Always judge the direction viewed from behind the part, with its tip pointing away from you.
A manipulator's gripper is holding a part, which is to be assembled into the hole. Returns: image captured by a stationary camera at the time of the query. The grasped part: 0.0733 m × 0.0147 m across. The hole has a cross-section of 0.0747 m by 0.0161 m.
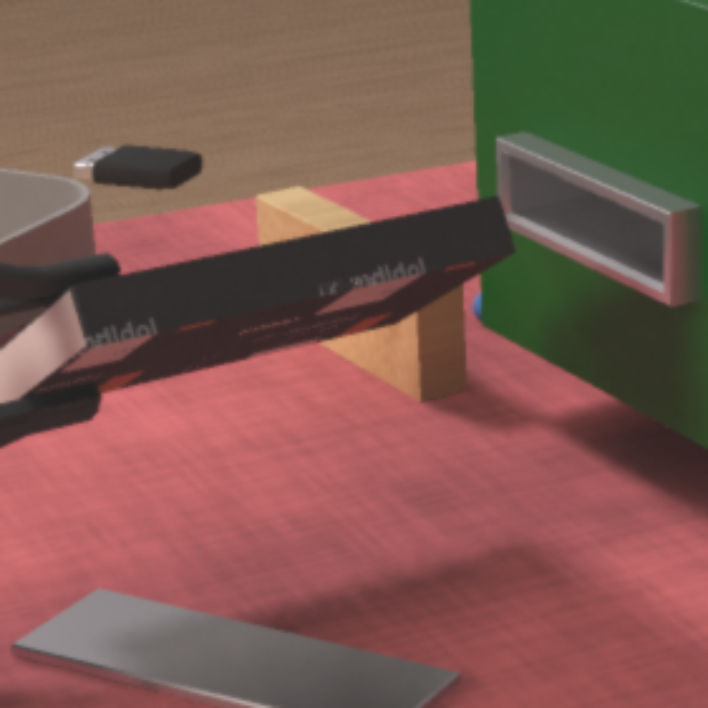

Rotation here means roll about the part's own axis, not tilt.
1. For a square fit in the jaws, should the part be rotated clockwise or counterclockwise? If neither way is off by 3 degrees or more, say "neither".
counterclockwise
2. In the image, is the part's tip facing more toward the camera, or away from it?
away
